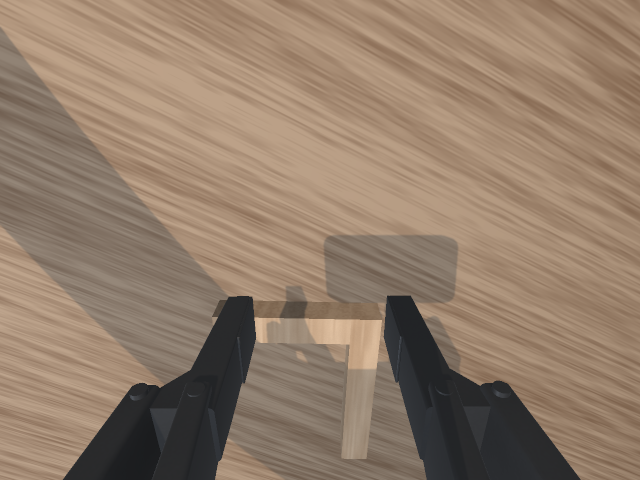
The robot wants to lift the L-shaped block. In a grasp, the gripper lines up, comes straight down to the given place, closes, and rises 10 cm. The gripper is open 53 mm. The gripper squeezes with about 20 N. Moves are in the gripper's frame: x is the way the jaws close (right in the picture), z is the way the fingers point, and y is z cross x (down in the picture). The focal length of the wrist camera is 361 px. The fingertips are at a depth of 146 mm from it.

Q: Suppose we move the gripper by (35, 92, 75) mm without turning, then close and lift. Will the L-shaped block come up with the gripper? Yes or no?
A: Yes

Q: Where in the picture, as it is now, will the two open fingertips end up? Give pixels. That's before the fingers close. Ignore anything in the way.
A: (332, 364) and (408, 363)

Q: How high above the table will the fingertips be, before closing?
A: 9 mm

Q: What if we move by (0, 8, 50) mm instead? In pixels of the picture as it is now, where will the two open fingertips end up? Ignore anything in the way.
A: (270, 276) and (368, 275)

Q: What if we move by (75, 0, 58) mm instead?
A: (407, 254) and (502, 254)
